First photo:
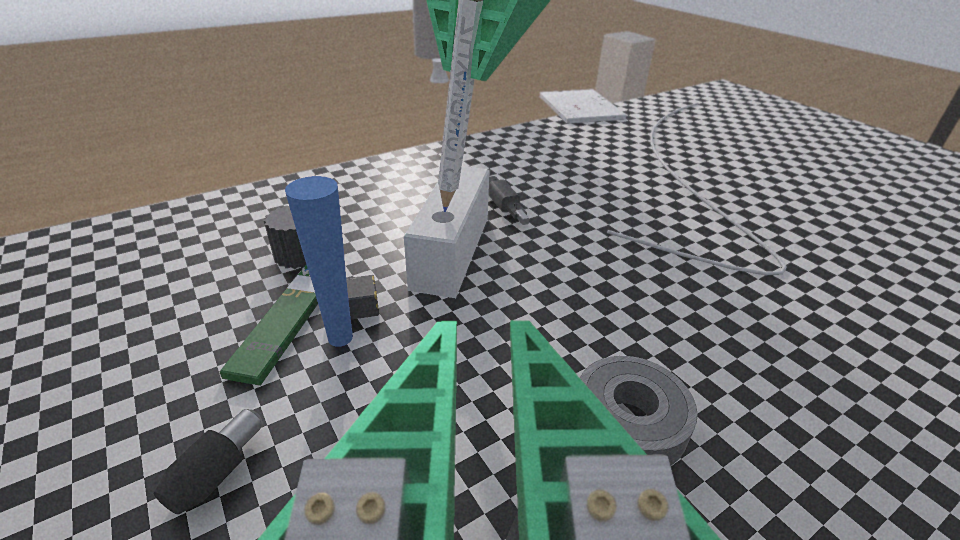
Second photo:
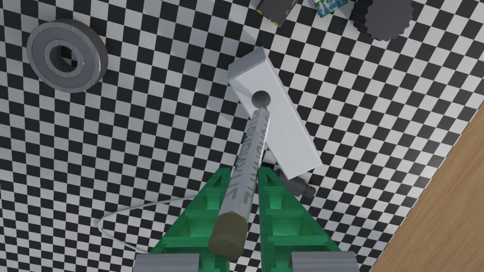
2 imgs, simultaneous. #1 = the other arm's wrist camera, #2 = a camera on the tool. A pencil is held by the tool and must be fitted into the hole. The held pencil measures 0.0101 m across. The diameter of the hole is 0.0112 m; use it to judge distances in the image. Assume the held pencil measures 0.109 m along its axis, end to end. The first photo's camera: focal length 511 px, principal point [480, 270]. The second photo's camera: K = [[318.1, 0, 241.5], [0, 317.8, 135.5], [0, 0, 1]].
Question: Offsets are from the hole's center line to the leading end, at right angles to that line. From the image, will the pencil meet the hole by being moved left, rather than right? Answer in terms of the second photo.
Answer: Yes

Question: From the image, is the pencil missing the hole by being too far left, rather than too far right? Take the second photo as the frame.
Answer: No

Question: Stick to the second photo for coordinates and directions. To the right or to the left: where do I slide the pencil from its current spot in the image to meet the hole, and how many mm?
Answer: To the left, 1.6 mm

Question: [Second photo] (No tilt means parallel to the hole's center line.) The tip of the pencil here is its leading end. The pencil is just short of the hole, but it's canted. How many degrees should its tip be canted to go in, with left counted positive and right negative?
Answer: +9.5°

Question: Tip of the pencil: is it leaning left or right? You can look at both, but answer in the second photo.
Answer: Right.

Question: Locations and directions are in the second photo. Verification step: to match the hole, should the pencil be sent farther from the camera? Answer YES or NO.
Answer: NO

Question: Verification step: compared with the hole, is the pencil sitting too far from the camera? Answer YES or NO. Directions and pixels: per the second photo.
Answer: YES
